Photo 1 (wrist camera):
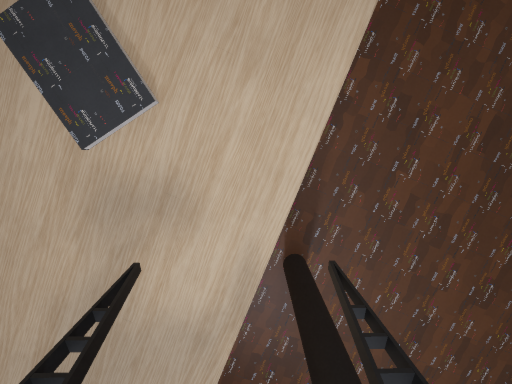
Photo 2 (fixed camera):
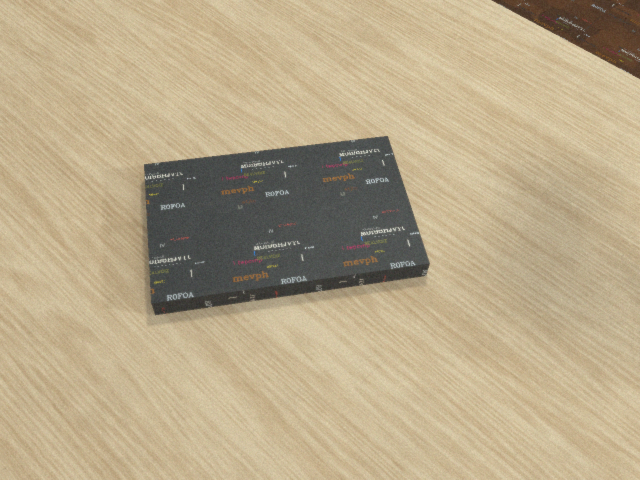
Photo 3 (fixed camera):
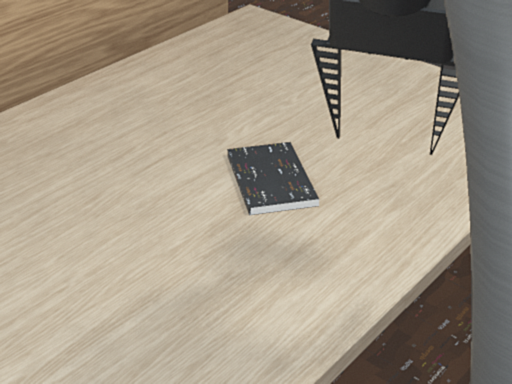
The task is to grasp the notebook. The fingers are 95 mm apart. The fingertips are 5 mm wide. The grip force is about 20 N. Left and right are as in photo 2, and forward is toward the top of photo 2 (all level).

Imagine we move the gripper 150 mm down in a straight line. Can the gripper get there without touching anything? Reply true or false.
true
